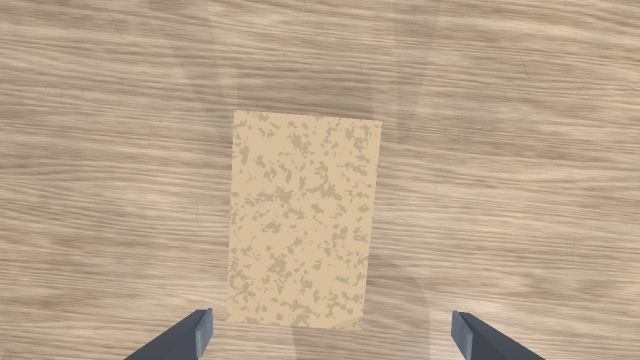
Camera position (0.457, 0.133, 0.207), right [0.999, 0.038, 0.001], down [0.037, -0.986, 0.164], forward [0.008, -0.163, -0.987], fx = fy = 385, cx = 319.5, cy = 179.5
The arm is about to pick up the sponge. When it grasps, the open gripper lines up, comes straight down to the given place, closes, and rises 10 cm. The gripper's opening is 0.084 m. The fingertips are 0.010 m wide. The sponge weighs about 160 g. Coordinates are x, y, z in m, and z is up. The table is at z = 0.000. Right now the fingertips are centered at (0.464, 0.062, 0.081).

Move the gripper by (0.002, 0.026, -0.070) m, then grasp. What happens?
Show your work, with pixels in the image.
Open fingertips: (253, 203) and (414, 204)
Their height above the table: 0.010 m
Way in: a finger hits the sponge at (244, 221).
Answer: A finger hits the sponge on the way in.

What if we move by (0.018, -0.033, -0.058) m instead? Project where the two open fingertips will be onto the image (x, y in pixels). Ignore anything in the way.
(279, 322) and (442, 324)

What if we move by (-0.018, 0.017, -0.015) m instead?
(175, 256) and (394, 258)

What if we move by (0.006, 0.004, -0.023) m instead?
(243, 282) and (447, 284)

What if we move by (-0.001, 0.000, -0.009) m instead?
(217, 307) and (441, 309)
